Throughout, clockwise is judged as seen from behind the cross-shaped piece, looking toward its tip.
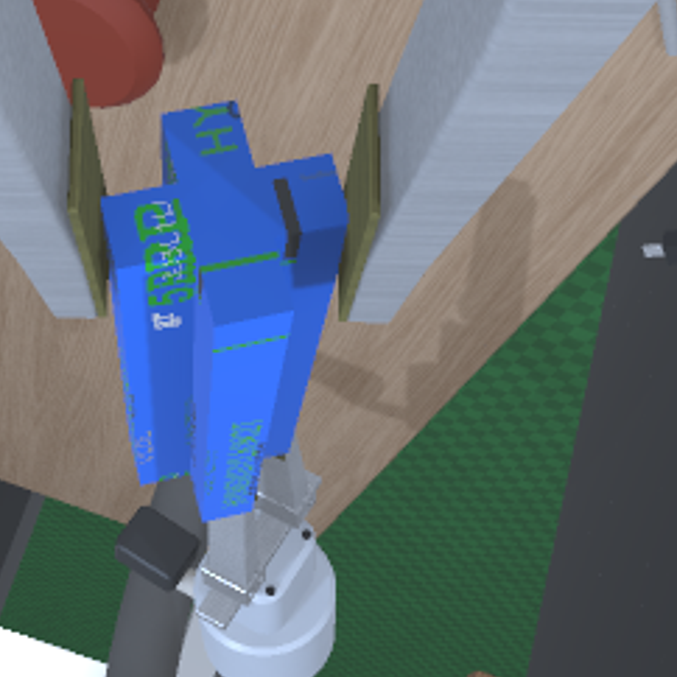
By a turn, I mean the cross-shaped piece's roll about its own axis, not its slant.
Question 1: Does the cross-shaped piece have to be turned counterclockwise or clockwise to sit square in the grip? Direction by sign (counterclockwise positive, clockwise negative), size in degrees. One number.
-14

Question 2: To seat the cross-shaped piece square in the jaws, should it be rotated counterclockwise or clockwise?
Clockwise
